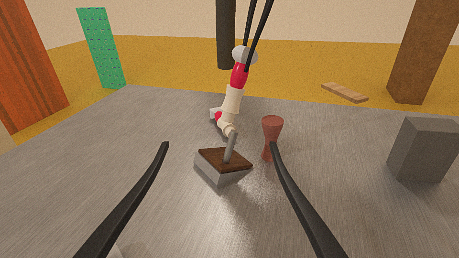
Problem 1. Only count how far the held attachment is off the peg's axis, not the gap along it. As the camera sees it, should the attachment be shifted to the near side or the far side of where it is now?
the near side
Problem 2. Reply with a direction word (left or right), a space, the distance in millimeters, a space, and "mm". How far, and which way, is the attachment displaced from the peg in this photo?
left 13 mm
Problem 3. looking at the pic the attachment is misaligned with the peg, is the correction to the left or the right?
to the right
